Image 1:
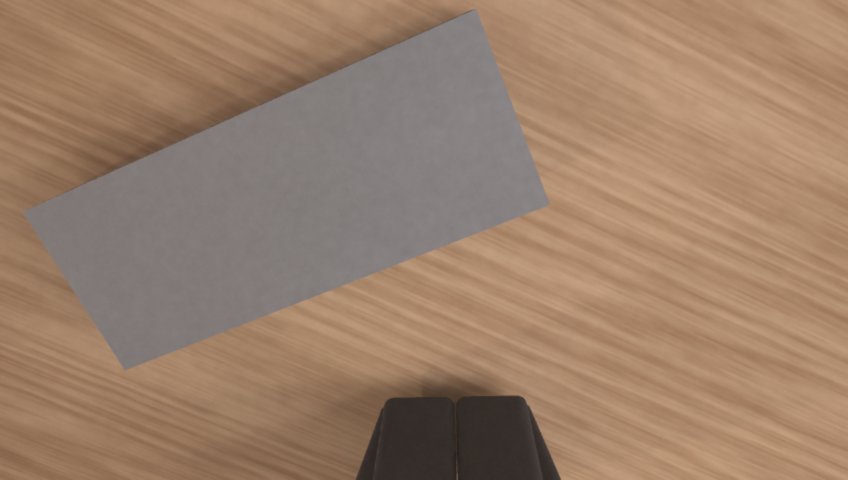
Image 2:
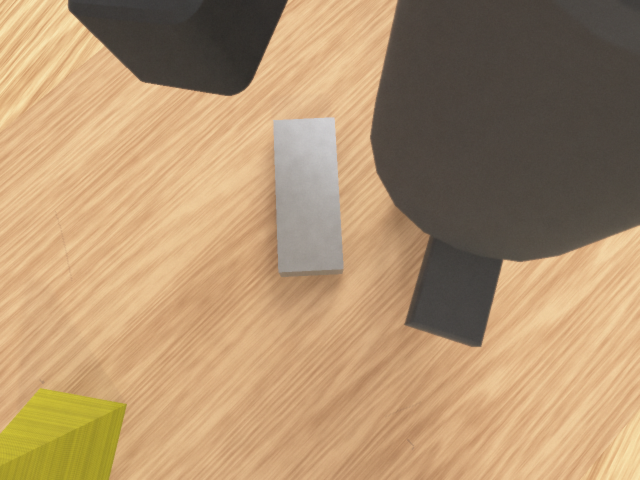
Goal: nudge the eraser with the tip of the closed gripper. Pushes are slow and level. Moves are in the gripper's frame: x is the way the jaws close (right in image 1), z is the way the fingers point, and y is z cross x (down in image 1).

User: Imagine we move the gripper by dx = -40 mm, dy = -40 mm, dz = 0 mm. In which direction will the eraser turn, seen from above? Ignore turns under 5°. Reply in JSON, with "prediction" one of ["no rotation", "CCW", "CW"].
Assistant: {"prediction": "CW"}

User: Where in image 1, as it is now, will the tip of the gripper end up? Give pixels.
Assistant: (126, 188)

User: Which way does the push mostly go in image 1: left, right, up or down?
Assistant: left

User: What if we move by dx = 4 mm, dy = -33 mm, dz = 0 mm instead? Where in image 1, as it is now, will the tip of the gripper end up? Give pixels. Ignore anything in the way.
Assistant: (485, 232)
